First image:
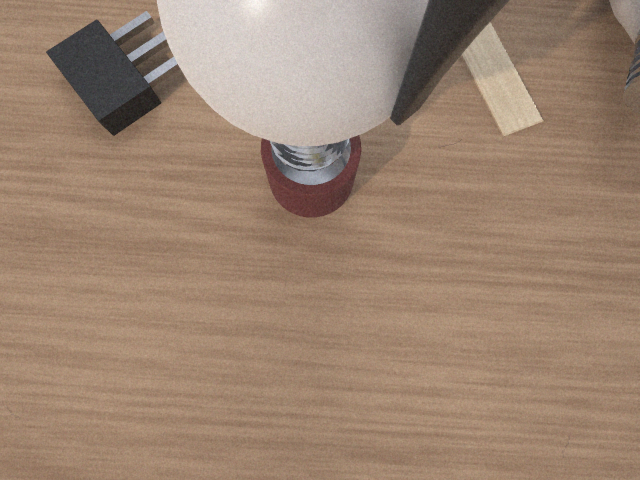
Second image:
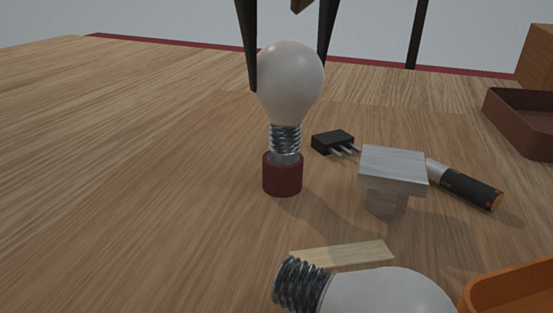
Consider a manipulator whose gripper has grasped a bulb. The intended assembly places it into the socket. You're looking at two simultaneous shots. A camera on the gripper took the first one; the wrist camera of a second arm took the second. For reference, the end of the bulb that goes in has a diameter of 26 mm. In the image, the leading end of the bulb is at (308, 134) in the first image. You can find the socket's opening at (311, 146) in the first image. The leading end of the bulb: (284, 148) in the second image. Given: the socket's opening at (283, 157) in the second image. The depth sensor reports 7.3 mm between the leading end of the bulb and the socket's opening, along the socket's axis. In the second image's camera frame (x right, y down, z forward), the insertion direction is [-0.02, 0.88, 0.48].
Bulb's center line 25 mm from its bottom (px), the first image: (307, 93)
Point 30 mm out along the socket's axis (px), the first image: (310, 100)
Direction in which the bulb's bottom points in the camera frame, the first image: [-0.01, 0.20, 0.98]
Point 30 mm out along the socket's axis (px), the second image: (284, 123)
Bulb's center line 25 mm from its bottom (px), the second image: (285, 120)
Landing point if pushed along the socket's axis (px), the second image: (284, 156)
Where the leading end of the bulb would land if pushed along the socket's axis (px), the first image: (309, 144)

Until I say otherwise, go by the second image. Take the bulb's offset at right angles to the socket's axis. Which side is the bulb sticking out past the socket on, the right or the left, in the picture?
right

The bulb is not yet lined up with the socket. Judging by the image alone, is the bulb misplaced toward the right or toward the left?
Toward the right

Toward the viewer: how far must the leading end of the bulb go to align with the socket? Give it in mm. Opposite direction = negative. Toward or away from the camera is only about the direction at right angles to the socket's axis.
0.6
